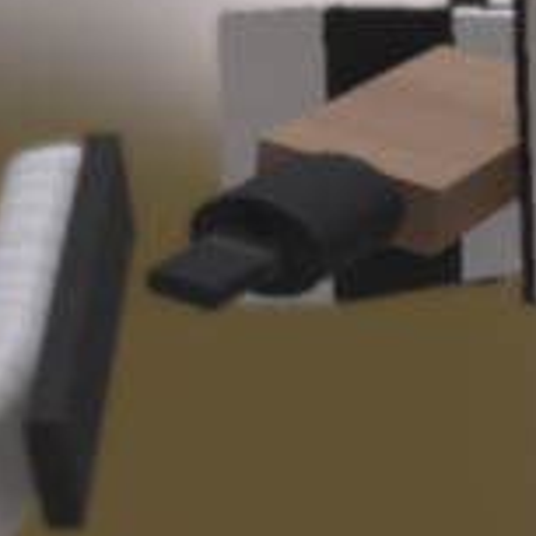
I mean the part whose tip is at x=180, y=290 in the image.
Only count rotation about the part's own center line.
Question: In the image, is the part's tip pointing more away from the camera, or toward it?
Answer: toward

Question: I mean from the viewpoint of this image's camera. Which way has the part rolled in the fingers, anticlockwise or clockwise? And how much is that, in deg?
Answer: 17 deg clockwise
